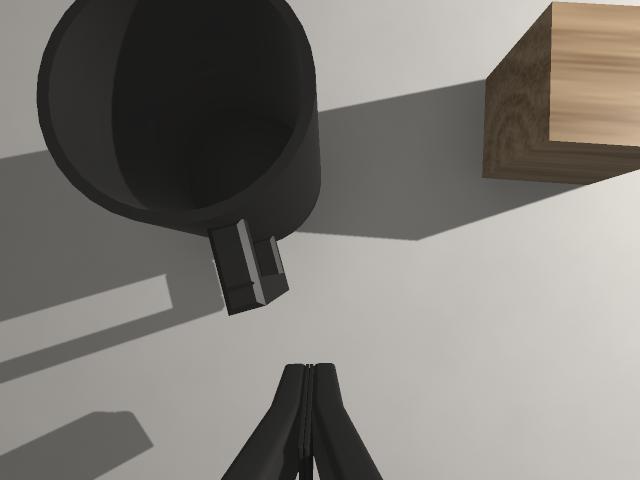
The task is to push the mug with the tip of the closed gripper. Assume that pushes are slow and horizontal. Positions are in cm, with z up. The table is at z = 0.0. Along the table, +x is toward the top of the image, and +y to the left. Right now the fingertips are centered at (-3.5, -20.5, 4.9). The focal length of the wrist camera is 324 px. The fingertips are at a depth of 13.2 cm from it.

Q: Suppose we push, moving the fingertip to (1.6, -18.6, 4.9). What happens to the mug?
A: It slides along with almost no turn.

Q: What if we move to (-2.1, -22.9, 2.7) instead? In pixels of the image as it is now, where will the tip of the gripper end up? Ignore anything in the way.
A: (363, 340)

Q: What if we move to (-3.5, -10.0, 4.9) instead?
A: (56, 386)
